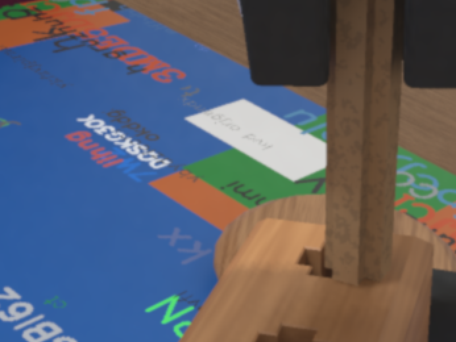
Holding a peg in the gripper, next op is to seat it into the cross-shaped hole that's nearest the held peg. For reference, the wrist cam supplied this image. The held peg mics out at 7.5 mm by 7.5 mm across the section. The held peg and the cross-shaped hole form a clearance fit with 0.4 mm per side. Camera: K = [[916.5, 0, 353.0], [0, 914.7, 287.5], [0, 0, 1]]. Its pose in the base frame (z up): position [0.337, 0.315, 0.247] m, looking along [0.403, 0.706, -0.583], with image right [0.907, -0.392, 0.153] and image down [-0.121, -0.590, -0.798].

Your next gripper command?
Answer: Turn the peg 12° counterclockwise, as seen from its rear end. Shift the peg 3.2 mm left and 2.7 mm farther from the camera. Then guide it straight in.

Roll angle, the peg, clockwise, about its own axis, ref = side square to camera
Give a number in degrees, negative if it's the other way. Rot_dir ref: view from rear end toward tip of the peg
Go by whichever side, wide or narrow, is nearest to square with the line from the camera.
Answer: 24

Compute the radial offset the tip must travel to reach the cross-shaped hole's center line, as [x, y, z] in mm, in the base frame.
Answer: [-1.9, 3.7, -0.6]

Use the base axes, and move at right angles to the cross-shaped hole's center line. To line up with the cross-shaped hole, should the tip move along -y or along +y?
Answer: +y

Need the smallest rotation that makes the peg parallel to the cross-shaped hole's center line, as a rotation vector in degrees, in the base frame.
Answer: [-1, -1, 0]

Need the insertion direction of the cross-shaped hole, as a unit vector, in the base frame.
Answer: [0.11, -0.10, -0.99]

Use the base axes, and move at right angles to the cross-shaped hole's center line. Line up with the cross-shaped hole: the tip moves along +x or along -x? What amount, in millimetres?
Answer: 1.9 mm -x

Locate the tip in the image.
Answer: [357, 269]

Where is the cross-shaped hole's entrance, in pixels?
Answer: [332, 259]

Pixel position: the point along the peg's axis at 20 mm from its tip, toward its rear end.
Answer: [362, 119]

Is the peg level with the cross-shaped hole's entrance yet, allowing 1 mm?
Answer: Yes

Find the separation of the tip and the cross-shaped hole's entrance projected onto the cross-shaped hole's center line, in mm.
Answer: 0.2

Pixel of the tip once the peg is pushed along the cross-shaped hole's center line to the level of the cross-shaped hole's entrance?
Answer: [357, 270]

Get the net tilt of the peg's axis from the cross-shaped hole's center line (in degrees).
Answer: 1
